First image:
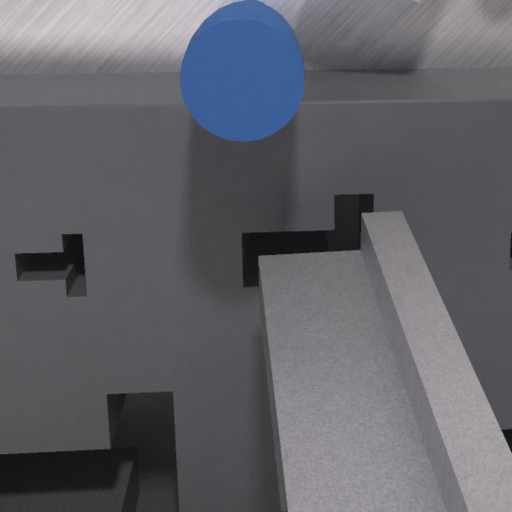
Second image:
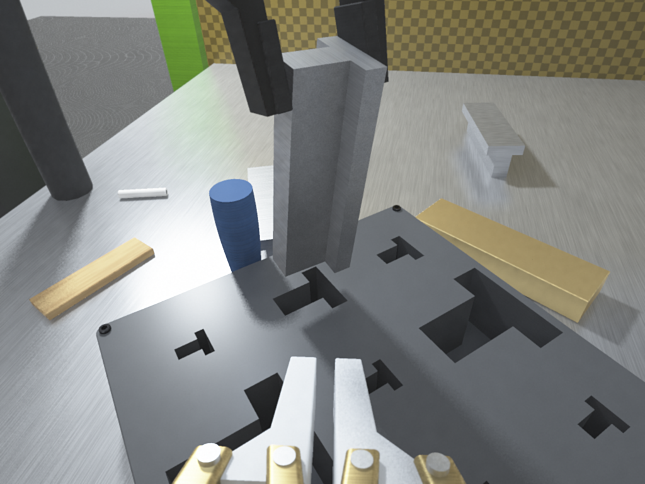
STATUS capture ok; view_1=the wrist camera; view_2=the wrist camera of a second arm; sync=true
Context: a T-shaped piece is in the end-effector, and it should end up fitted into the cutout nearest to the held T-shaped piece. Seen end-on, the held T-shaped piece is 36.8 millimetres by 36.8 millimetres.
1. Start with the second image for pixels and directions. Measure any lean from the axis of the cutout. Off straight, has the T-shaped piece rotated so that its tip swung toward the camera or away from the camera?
Away from the camera

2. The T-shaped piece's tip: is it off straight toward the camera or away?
Away, by 4.9°.

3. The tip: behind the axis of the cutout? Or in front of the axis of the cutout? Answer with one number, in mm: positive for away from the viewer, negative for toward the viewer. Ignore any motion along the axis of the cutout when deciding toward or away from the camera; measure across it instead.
+6

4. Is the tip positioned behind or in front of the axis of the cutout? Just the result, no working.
Behind

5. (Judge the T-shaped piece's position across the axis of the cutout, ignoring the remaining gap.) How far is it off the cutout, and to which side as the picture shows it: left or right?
2 mm to the right
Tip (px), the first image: (330, 278)
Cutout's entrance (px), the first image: (308, 258)
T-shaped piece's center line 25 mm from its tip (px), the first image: (343, 331)
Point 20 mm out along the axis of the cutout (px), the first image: (311, 285)
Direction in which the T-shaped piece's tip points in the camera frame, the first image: [-0.15, -0.37, 0.92]
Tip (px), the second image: (306, 257)
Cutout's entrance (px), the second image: (305, 294)
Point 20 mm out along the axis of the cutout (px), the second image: (303, 270)
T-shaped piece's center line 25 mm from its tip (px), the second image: (309, 225)
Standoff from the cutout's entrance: 25 mm
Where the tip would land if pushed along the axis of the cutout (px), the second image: (308, 287)
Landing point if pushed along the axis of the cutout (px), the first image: (324, 244)
